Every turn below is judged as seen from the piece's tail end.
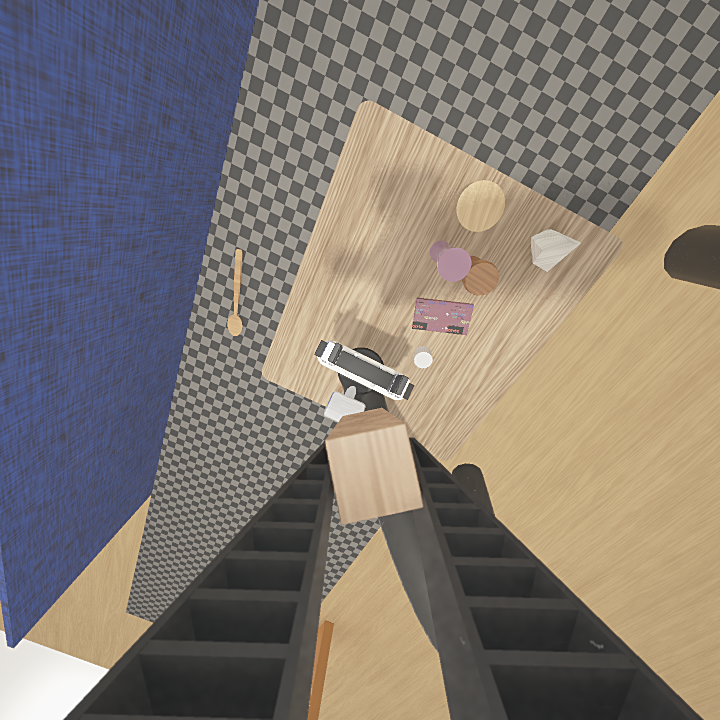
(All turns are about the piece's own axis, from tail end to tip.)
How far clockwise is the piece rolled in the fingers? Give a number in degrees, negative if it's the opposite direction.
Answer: -13.2
